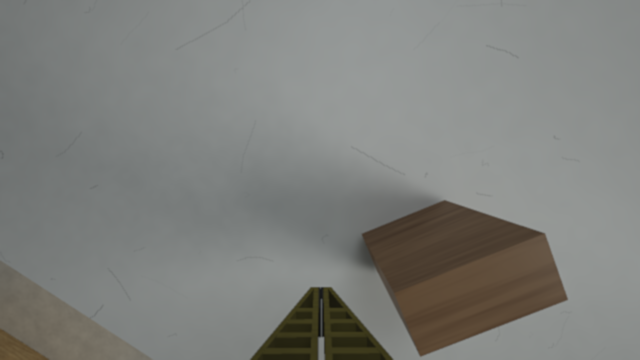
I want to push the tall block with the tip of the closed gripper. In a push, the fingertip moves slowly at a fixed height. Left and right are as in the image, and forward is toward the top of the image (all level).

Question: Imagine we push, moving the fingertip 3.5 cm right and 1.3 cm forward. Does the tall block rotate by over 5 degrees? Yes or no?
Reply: No

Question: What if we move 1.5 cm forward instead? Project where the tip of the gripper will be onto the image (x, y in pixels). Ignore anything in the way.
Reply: (321, 269)

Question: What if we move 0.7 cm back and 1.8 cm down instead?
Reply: (320, 294)

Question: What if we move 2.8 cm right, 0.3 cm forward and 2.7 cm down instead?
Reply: (369, 267)
